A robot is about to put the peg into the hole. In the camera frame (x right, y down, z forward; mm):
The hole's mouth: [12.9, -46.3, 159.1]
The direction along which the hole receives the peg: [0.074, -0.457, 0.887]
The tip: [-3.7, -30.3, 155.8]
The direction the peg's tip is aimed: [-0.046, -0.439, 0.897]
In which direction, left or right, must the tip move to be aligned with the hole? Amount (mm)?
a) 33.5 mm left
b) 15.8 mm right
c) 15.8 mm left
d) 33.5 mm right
b
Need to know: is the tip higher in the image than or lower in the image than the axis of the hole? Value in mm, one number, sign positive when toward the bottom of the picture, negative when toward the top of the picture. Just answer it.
12.7
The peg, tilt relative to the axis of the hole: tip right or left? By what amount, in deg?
7° left
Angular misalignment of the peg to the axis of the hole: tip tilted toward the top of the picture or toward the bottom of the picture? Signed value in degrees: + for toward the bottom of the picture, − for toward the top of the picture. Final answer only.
1
